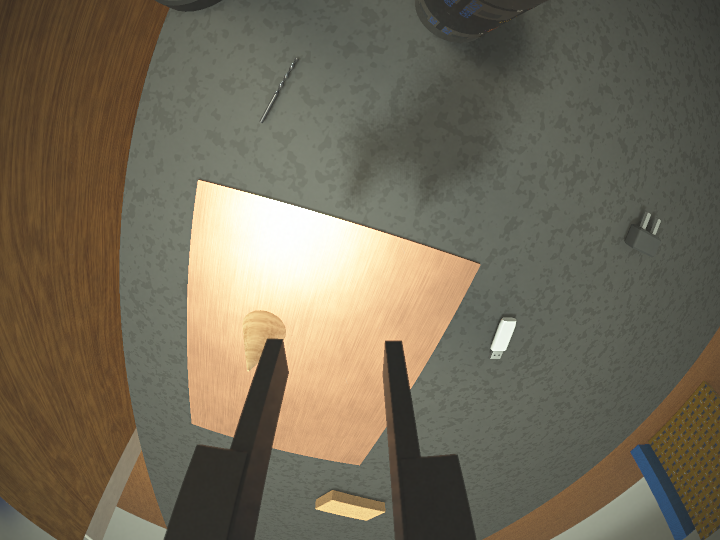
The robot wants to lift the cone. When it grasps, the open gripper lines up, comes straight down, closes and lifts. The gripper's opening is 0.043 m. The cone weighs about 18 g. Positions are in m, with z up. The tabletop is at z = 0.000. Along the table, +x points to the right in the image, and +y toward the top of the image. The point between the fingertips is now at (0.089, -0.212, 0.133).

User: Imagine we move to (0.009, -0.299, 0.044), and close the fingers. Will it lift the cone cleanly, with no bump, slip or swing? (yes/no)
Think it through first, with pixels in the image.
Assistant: Open fingertips: (228, 358) and (276, 361)
Their height above the table: 0.044 m
Way in: clear.
The fingers overlap it by 0.013 m from their tips.
Width at the pads: 0.010 m
Once gripped, the pads press on it about 20° from head-on.
Weight: about 18 g
Center of mass: (260, 338), 0.000 m horizontally from the middle of where it's gripped
The pads can hold that.
Answer: yes
